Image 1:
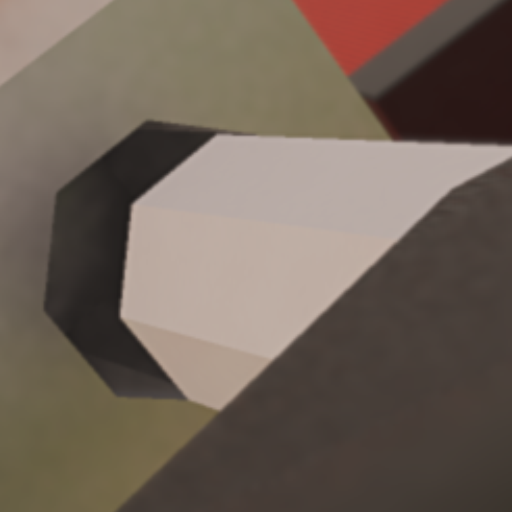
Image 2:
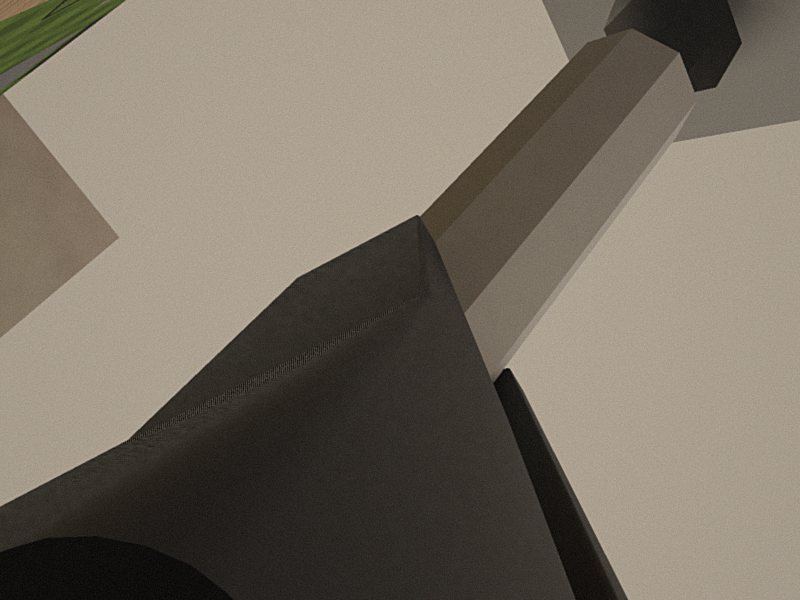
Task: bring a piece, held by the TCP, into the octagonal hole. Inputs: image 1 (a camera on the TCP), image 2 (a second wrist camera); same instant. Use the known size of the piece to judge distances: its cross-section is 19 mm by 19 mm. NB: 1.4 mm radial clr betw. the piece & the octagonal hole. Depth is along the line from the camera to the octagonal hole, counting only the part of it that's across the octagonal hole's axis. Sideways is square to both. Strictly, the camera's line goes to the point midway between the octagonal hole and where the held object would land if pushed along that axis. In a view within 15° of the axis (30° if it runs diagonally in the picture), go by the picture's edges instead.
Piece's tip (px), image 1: [254, 271]
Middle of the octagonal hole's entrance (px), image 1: [187, 263]
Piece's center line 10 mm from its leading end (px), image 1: [311, 282]
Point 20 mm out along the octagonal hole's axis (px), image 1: [287, 282]
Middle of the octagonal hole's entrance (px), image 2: [669, 35]
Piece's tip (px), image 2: [631, 90]
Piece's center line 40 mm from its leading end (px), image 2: [501, 245]
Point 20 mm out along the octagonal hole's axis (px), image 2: [616, 96]
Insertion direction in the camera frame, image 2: [0.58, -0.64, 0.50]
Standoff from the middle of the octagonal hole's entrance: 16.4 mm
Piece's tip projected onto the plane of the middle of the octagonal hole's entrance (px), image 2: [673, 41]
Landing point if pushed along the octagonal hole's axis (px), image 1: [175, 256]
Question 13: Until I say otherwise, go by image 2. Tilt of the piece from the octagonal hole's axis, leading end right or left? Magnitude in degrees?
0°
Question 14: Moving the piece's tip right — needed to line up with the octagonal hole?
No
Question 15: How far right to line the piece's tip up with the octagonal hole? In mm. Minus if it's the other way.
-1.1
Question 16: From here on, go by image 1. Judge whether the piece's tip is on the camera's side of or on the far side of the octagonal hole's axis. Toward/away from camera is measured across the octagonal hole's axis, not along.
Camera's side
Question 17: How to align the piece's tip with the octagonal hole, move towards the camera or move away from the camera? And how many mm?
Away, 1.1 mm
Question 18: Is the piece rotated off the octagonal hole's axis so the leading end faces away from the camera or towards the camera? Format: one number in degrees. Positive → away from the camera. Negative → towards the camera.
0
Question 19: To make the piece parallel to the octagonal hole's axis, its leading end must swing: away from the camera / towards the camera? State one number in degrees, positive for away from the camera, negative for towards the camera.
0
